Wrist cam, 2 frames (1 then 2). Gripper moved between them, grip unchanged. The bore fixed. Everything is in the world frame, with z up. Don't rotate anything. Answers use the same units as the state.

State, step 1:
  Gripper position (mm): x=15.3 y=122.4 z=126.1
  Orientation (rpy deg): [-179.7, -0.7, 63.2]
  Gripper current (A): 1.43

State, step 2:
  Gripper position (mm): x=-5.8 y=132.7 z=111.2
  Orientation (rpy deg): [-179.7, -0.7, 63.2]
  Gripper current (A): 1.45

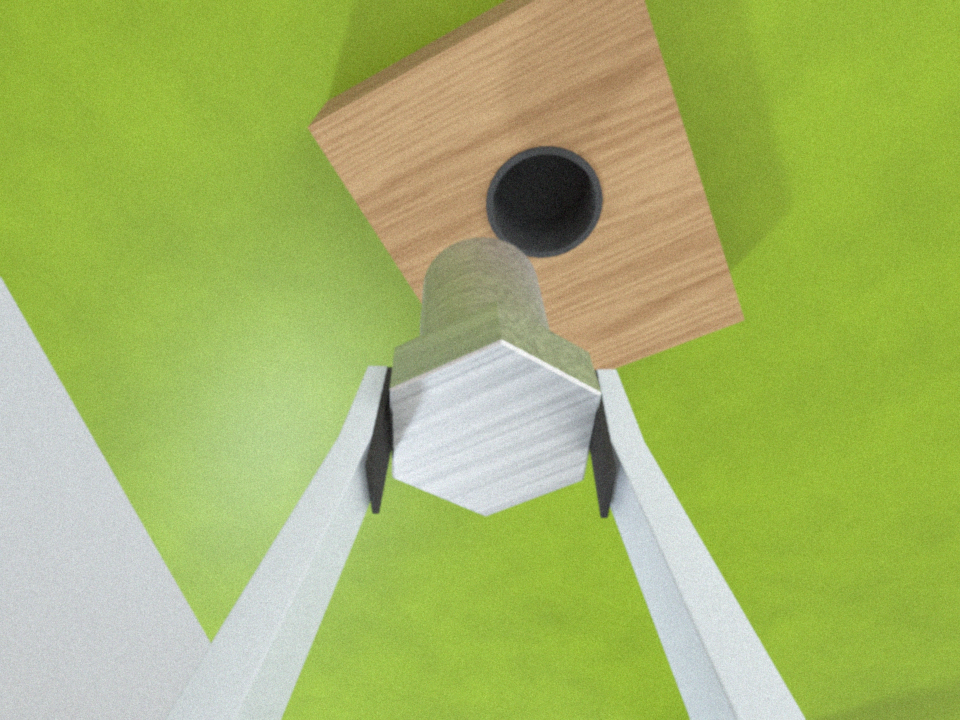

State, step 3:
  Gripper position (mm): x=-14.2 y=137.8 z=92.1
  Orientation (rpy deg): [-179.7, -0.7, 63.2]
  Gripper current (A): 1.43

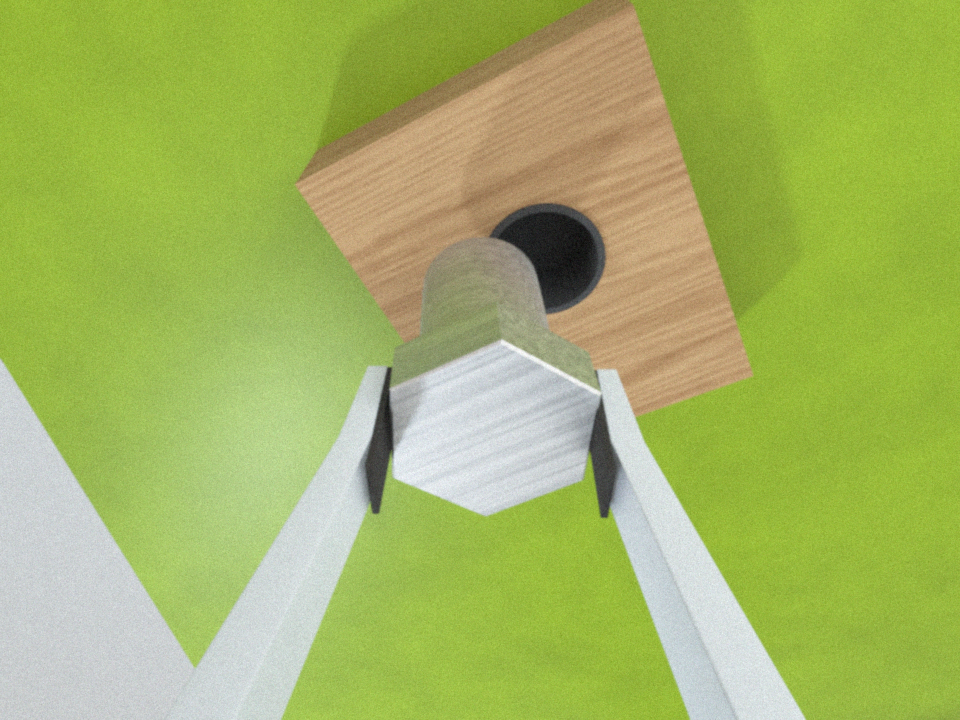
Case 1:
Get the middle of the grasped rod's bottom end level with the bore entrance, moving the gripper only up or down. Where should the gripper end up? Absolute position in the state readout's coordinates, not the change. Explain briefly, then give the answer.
Now at x=-14.2 y=137.8 z=92.1
Move by x=0.0 y=0.0 z=-14.8
x: -14.2 + 0.0 = -14.2
y: 137.8 + 0.0 = 137.8
z: 92.1 - 14.8 = 77.3
Answer: x=-14.2 y=137.8 z=77.3

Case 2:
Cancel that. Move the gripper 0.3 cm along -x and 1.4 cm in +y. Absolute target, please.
x=-17.2 y=151.8 z=92.1
